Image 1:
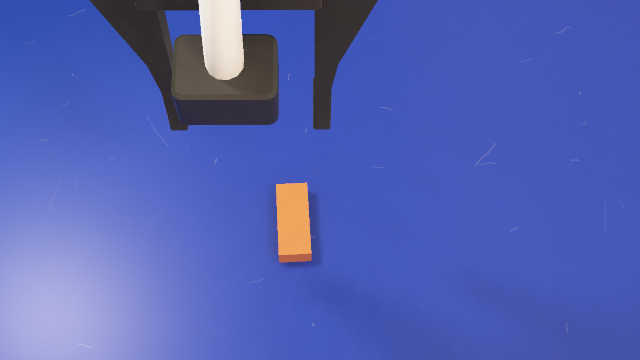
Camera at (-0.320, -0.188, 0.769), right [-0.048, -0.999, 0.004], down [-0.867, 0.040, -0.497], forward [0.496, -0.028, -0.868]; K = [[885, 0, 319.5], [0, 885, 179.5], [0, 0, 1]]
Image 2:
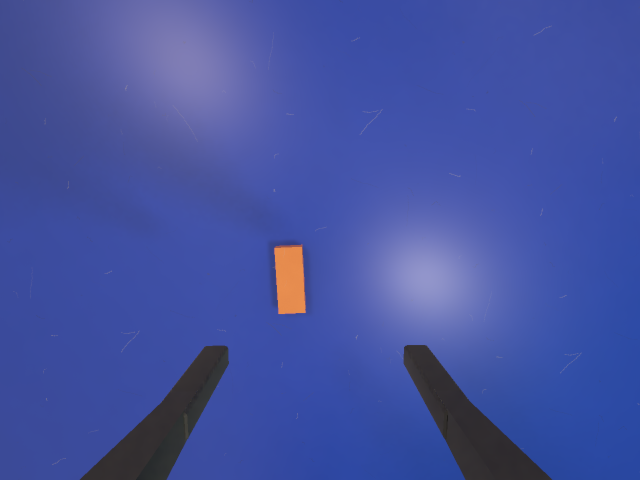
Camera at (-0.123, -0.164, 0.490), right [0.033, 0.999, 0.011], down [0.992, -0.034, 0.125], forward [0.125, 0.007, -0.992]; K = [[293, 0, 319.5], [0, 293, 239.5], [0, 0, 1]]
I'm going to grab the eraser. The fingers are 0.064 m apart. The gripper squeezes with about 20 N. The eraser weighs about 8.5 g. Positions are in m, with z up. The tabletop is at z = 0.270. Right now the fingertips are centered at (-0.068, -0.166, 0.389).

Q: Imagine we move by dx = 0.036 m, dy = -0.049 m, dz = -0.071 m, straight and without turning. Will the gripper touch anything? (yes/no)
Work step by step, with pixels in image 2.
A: Path of the gripper's tip: (316, 355) to (239, 353)
Height above the table: 0.119 m to 0.047 m
Nothing is in the way.
Answer: no
